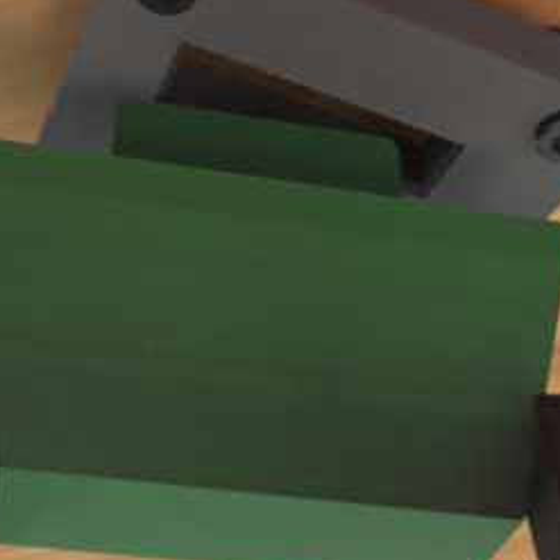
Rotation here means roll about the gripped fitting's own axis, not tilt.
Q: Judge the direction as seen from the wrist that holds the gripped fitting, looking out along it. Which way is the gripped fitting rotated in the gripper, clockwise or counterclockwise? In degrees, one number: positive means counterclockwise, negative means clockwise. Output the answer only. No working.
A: -12
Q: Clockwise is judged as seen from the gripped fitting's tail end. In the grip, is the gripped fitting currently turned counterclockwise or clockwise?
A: clockwise
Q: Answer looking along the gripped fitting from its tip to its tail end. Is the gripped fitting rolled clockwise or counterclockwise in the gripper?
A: counterclockwise
